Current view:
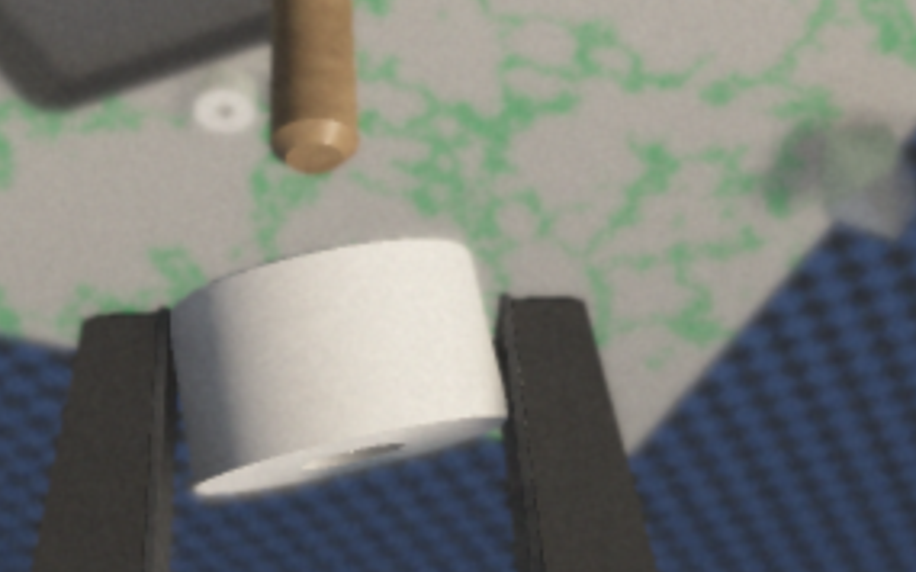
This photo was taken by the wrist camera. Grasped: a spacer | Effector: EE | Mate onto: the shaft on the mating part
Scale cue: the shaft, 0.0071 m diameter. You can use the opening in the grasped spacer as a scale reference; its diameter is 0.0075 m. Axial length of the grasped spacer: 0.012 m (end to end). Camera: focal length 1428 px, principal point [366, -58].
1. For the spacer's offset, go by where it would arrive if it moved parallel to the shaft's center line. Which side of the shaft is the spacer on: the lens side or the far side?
the far side
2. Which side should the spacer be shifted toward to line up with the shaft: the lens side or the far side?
the lens side
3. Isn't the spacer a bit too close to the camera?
No
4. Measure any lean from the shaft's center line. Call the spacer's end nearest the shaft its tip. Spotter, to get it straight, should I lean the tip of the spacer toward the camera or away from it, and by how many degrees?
Away from the camera, 16.4°
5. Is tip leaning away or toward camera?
toward
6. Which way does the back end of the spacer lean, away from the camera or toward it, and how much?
Away from the camera, 16.4 degrees.
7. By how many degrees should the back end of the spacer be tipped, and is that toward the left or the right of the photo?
9.9°, toward the left.
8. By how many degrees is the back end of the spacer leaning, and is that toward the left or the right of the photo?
9.9°, toward the right.
